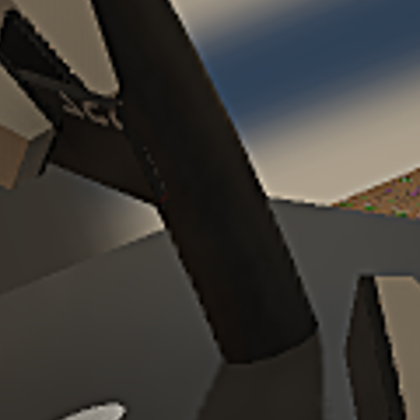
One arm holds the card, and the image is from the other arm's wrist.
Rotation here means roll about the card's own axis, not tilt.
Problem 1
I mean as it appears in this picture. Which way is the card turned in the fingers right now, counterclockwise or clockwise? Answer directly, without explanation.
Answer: counterclockwise
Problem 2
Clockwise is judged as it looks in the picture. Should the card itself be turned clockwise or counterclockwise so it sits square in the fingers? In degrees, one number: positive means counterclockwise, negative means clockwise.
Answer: -15.7
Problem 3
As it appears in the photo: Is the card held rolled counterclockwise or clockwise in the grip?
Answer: counterclockwise
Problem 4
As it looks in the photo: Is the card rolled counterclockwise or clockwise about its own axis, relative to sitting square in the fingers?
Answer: counterclockwise
